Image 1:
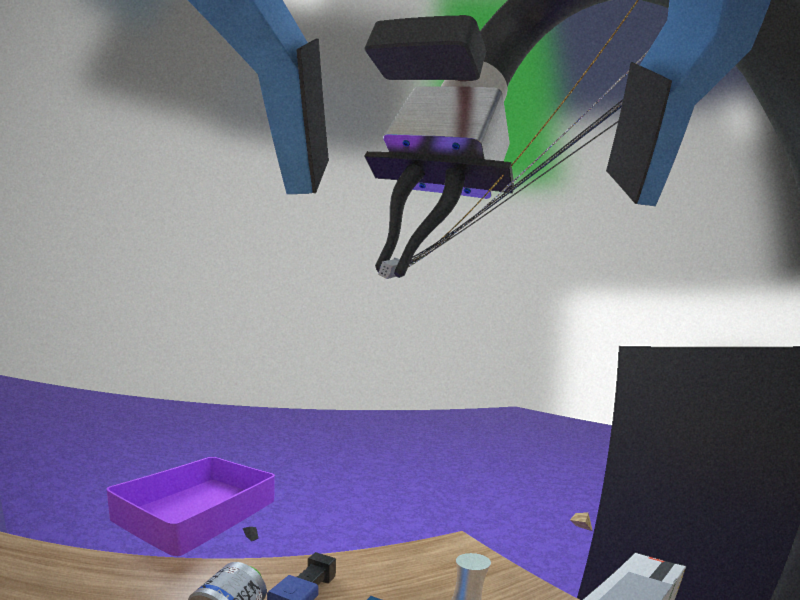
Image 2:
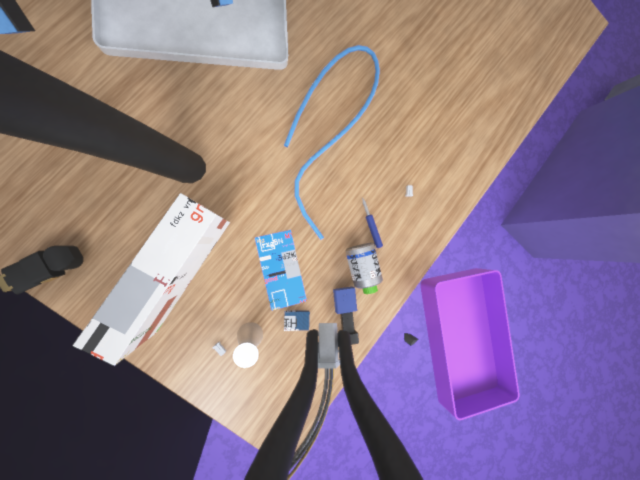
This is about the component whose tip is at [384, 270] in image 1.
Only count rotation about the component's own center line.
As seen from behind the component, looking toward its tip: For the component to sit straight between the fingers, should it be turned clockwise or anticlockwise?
clockwise
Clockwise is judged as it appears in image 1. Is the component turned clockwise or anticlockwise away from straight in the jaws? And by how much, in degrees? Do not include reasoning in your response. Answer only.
14 degrees clockwise
